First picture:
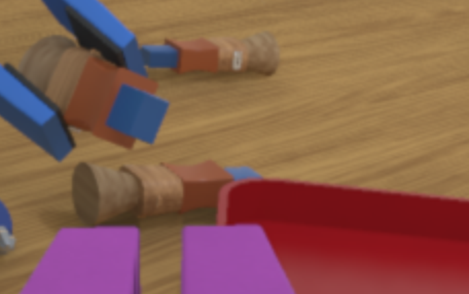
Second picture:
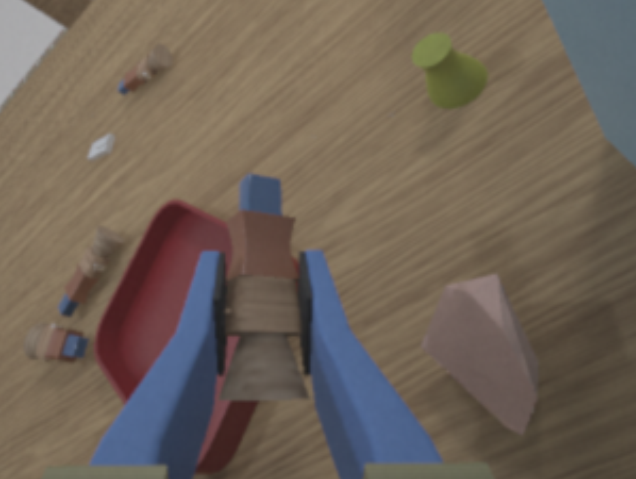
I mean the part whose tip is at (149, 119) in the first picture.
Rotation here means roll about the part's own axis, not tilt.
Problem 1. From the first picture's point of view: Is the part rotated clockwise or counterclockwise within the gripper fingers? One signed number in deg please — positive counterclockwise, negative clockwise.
26
